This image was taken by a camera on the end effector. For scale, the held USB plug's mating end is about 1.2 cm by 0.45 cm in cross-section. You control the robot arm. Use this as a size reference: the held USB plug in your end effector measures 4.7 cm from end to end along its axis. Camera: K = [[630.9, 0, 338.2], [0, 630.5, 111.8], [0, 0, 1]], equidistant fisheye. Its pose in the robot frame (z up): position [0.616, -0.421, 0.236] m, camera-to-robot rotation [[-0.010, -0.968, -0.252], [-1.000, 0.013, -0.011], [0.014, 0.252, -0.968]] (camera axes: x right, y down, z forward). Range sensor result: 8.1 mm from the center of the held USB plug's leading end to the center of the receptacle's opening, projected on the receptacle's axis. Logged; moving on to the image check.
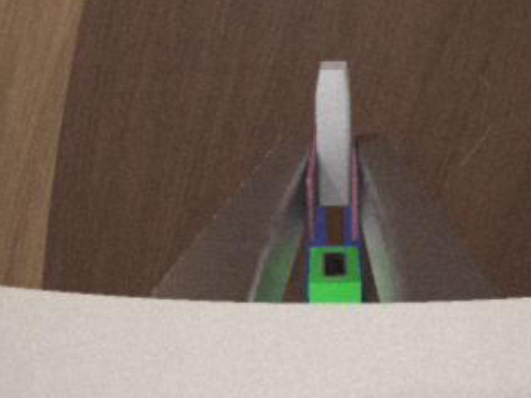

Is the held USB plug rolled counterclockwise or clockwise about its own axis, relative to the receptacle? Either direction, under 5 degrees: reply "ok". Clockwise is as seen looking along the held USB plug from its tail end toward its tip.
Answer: ok

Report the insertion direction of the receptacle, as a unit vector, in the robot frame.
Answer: [-1.00, 0.00, 0.00]

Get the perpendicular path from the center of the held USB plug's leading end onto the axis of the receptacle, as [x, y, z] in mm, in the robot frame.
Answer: [0.0, 0.4, 1.1]
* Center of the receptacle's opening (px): (334, 263)
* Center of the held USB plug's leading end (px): (335, 235)
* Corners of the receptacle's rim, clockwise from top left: (325, 253), (343, 253), (344, 275), (324, 275)
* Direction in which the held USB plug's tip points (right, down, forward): [0.01, 0.97, 0.25]
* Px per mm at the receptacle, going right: 3.7
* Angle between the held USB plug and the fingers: 90 degrees
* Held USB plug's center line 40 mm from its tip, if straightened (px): (333, 91)
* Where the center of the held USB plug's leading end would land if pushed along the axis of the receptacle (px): (335, 262)
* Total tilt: 0 degrees
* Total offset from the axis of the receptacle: 1 mm
